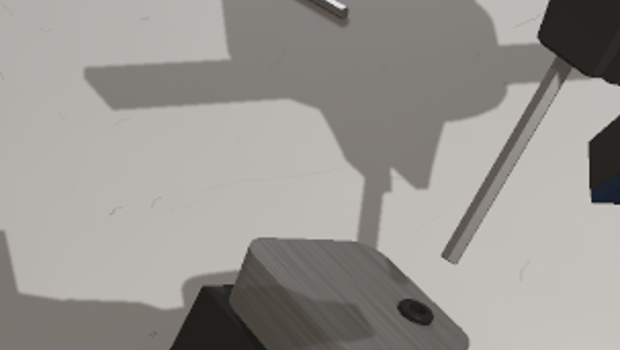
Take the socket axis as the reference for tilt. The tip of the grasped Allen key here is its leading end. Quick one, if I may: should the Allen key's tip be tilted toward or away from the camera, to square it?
Away
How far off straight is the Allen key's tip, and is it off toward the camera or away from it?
17°, toward the camera
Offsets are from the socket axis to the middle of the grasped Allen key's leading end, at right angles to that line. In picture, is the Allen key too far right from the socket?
Yes
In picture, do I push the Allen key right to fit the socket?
No
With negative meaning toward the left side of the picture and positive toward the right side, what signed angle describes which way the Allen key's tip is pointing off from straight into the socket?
-4°
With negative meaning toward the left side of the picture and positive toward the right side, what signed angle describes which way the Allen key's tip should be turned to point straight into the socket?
+4°
